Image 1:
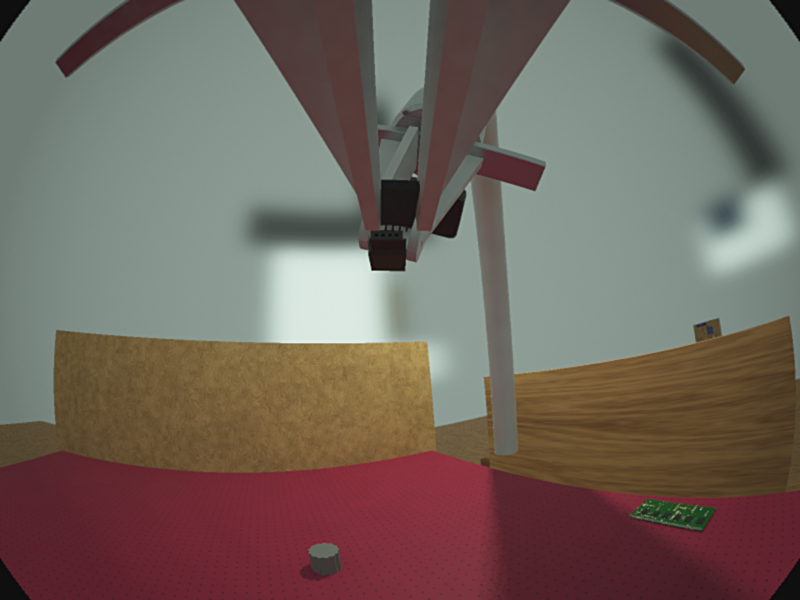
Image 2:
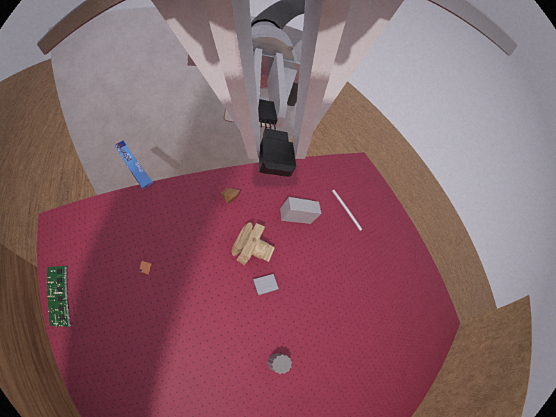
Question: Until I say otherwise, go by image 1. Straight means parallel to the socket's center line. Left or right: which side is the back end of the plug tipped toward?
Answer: Right
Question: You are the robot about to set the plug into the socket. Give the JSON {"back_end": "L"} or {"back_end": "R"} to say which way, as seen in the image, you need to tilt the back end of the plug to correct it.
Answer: {"back_end": "L"}
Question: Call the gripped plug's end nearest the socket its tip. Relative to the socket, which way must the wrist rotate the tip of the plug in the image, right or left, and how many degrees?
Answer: Right, 3 degrees
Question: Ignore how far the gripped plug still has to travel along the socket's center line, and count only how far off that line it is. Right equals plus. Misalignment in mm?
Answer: 3.6 mm
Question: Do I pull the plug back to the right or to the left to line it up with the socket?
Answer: left
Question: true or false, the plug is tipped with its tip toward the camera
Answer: false
